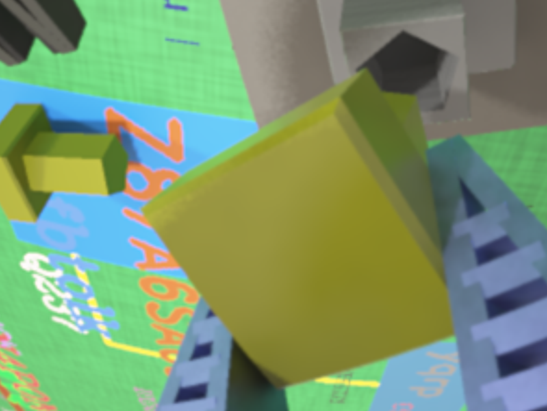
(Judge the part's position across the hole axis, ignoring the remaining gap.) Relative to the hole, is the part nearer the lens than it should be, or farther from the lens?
Farther
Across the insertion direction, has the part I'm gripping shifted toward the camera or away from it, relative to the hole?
It has shifted away from the camera.
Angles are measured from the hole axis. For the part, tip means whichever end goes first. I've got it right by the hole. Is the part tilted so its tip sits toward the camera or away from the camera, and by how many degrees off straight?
Tip away from the camera, 19°
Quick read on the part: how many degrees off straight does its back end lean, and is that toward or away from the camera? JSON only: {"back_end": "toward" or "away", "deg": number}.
{"back_end": "toward", "deg": 19}
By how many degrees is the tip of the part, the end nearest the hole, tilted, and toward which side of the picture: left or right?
10° to the right
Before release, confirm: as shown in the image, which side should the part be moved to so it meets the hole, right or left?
Right
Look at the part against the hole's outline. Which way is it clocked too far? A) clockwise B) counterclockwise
B
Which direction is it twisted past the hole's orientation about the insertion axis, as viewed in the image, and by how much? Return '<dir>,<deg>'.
counterclockwise,26
